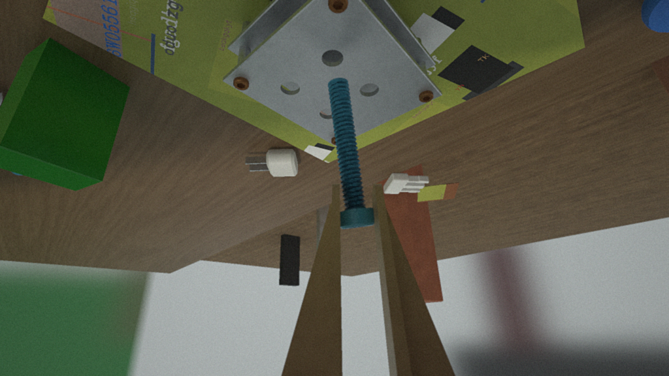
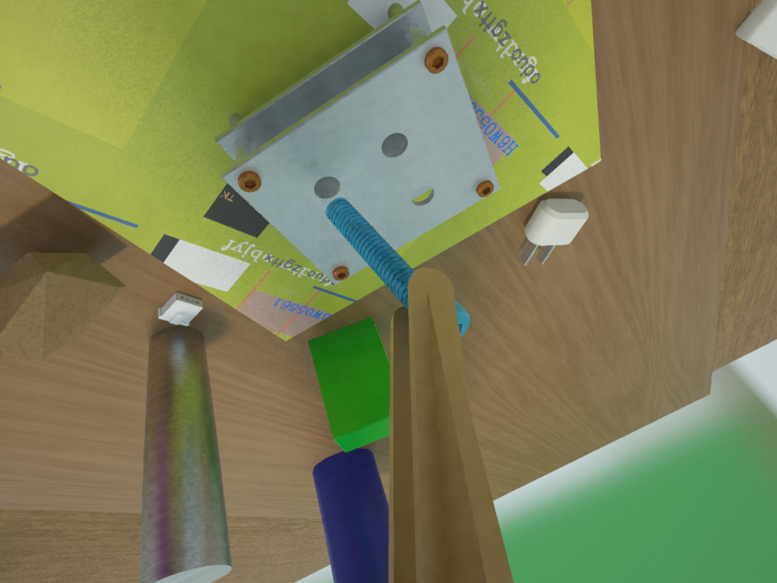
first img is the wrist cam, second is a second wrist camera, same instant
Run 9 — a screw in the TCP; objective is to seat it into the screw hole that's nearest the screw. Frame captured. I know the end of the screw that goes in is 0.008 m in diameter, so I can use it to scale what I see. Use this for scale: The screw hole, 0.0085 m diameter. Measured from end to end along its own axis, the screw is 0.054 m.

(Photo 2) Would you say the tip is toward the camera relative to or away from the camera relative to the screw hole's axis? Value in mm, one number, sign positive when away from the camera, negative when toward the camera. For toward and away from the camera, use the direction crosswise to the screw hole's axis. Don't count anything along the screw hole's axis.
-1.6
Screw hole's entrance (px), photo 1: (332, 58)
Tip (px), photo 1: (337, 82)
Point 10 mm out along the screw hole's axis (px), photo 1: (333, 78)
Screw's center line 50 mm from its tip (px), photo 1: (356, 216)
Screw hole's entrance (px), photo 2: (327, 187)
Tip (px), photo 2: (336, 208)
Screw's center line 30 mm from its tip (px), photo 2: (393, 270)
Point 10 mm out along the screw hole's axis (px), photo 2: (334, 208)
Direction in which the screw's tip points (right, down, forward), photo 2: [-0.55, -0.63, 0.54]
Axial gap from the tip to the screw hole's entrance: 12.4 mm
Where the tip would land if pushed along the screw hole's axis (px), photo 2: (327, 183)
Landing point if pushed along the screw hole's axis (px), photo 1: (336, 57)
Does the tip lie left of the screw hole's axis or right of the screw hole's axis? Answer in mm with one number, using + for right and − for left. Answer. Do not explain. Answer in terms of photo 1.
1.7
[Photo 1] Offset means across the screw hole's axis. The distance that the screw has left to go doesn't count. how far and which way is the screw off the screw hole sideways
1.7 mm right
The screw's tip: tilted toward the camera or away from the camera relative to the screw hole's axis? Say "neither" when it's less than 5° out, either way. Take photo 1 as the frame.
Toward
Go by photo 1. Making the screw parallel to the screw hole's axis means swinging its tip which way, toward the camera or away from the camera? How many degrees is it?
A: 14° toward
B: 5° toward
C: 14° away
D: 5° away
C
